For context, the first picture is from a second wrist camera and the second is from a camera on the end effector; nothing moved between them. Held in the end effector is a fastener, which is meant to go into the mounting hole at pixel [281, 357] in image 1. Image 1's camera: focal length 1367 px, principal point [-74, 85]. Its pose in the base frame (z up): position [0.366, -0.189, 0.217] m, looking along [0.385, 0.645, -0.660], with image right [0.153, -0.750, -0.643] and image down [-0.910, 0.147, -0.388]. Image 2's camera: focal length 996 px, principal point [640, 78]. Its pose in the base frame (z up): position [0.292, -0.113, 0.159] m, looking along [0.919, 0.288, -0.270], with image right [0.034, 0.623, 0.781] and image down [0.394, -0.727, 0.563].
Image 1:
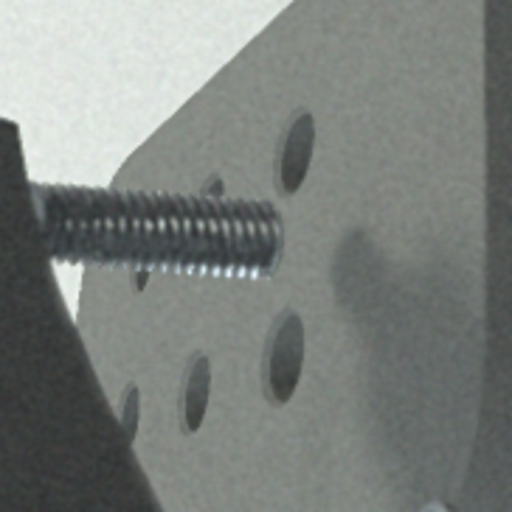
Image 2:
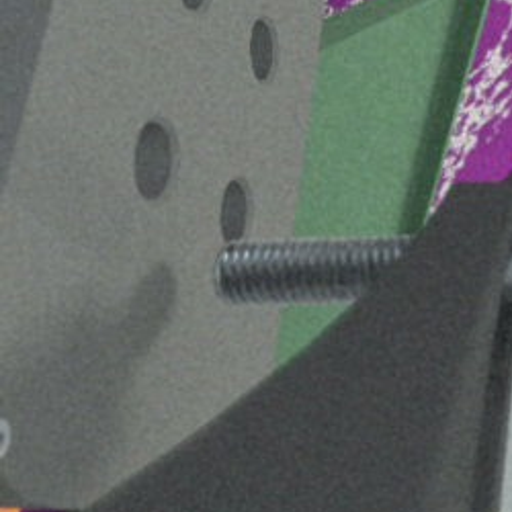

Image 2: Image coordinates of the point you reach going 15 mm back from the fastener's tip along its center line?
[349, 270]

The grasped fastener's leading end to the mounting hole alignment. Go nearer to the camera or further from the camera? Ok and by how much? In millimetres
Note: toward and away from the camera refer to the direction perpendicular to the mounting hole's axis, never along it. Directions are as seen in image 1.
further, 8.5 mm

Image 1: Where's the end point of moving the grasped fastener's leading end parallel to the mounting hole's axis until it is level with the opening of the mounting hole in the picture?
[335, 254]

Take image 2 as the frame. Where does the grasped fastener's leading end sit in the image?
[231, 272]

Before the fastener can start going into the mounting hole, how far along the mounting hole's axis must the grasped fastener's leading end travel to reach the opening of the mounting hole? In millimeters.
7.1 mm

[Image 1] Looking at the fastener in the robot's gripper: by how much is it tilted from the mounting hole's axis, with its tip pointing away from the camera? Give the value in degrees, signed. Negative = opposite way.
3.0

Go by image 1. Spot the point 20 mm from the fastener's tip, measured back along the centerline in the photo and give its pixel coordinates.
[69, 224]

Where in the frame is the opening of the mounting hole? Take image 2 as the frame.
[158, 160]

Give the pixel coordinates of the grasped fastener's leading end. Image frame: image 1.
[267, 239]

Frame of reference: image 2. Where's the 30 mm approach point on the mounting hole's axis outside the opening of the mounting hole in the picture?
[413, 158]

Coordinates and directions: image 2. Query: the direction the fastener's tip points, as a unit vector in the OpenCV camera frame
[-0.99, 0.05, 0.16]

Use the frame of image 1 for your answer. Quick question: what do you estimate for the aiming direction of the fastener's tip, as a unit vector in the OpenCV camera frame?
[0.98, 0.09, 0.18]

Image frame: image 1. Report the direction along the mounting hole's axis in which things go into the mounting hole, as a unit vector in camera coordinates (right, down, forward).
[0.97, 0.21, 0.12]

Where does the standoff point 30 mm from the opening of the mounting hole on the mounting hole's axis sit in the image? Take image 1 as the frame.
[1, 300]

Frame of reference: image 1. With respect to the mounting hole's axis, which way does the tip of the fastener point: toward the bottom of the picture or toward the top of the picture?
up

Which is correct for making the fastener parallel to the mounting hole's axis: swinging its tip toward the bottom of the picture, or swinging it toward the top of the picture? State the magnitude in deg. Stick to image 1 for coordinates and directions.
down, 7.1 deg

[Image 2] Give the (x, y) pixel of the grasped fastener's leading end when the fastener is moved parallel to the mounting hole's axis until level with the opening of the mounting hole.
[172, 273]

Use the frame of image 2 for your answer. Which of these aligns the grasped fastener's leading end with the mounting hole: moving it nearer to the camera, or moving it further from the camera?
nearer

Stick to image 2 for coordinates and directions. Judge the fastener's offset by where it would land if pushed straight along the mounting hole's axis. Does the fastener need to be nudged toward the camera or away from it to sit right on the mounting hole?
Toward it
